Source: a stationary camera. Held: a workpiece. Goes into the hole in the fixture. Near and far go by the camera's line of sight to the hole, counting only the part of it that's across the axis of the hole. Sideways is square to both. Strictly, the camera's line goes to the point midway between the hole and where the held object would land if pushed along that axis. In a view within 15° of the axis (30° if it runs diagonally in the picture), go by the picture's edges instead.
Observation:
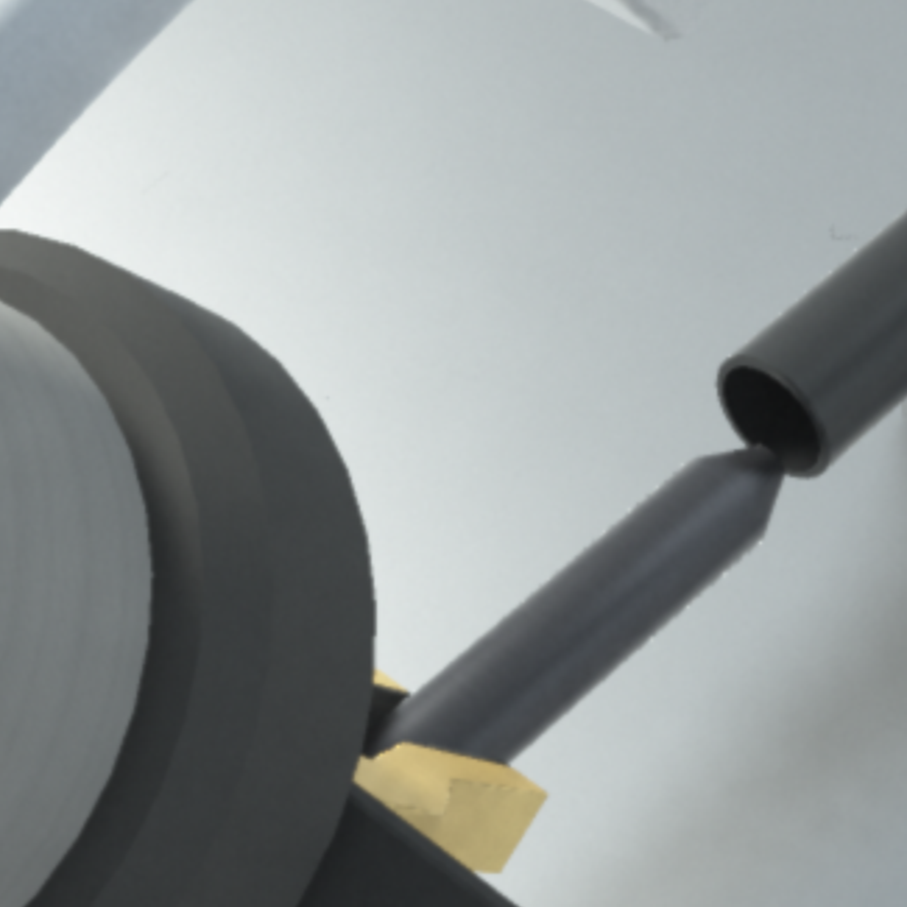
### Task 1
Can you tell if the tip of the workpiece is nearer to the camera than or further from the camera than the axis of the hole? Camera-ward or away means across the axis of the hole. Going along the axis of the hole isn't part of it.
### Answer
further
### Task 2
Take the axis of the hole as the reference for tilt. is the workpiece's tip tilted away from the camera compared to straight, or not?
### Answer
no
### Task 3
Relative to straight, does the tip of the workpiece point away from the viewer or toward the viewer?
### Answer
toward
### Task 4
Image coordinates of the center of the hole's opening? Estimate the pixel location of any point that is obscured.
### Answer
(770, 419)
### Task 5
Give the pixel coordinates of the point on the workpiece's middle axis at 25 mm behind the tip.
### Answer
(645, 569)
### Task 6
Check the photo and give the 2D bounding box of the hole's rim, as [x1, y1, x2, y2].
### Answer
[722, 366, 819, 471]
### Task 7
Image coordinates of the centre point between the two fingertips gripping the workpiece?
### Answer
(436, 769)
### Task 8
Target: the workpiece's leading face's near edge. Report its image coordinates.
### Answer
(776, 456)
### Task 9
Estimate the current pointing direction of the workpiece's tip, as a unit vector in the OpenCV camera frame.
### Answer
[0.66, -0.58, 0.48]
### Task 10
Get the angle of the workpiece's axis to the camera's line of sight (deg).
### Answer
64
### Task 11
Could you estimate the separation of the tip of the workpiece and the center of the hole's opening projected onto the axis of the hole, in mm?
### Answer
3.0
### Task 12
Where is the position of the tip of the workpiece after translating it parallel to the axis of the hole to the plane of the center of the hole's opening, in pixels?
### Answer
(783, 450)
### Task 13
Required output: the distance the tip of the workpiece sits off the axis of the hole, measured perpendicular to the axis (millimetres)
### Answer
5.5
